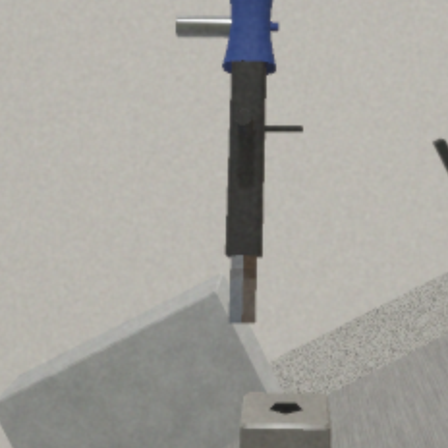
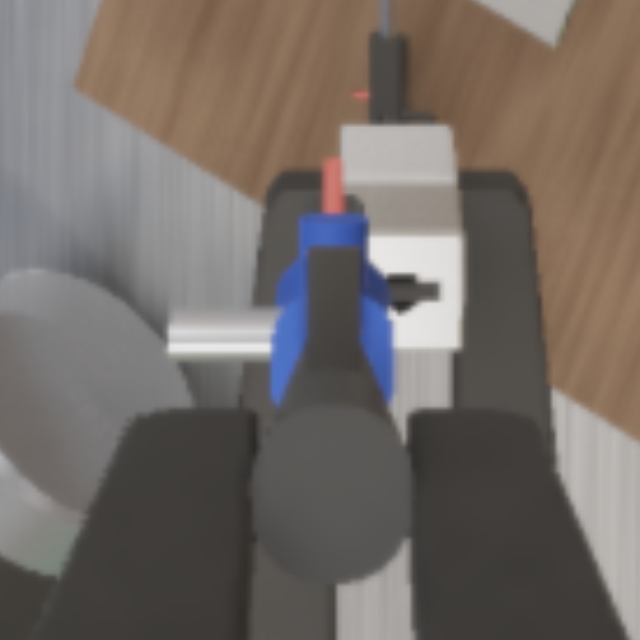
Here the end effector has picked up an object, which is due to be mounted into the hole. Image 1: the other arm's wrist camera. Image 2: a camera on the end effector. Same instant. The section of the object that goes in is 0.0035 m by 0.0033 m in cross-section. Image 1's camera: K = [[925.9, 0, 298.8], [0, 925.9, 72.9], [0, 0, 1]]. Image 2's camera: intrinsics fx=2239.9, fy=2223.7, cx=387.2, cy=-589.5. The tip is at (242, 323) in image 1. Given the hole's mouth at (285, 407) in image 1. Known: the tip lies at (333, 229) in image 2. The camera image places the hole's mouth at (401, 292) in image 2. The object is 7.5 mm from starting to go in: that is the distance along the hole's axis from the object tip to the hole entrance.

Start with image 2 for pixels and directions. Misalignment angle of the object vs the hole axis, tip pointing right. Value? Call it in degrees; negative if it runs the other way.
-1

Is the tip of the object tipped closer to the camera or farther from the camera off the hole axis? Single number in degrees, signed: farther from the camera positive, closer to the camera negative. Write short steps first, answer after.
If it were straight, the object would be seen about 25° from end-on
It's seen about 9° from end-on
Its rear end leans 25 - 9 = 16° closer to the camera, so its tip points farther from the camera
Answer: 16

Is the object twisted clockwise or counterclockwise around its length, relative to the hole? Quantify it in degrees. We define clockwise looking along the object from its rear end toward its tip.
Unclear from this view: probably between 23° clockwise and 5° counterclockwise. I'd look again from closer, or from another side.

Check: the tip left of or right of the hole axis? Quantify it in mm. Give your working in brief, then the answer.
Tip at (333, 229), hole at (401, 292)
Gap along the axis ≈ 7.5 mm
Pushed straight in, it lands at (333, 190)
Its miss has a component of 65.4 px left
Scale that way ≈ 11.92 px/mm
Offset = 65.4 / 11.92 = 5.5 mm
Answer: 5.5 mm left

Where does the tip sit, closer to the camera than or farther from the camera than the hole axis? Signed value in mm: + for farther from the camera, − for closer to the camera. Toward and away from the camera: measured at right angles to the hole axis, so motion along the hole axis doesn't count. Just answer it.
-9.1
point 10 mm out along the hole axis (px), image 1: (287, 324)
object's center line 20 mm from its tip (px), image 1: (246, 169)
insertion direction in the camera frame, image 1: [-0.01, 1.00, 0.02]
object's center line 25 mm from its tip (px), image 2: (333, 289)
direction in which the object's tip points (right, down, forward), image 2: [-0.02, 0.20, 0.98]
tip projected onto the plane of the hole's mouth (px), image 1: (241, 381)
